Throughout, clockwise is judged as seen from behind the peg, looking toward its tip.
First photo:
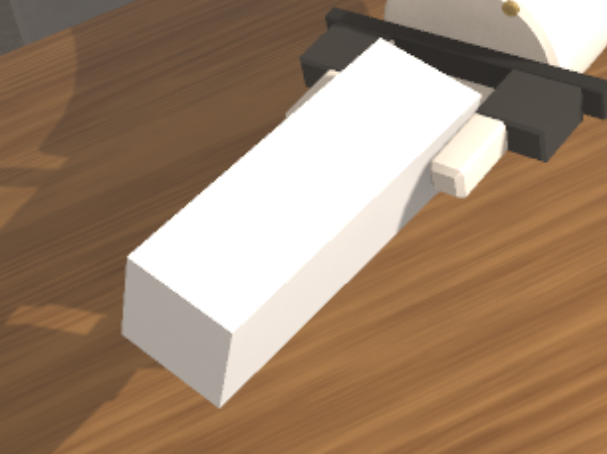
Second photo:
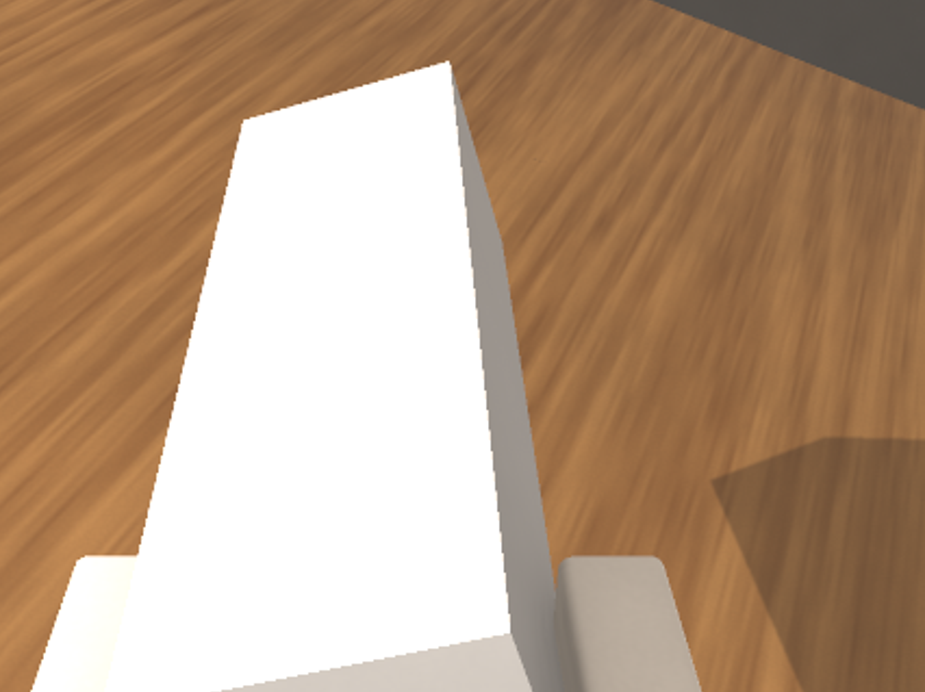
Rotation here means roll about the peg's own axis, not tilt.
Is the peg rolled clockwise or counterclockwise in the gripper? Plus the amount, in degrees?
Counterclockwise, 17 deg
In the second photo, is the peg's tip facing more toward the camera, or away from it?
Away
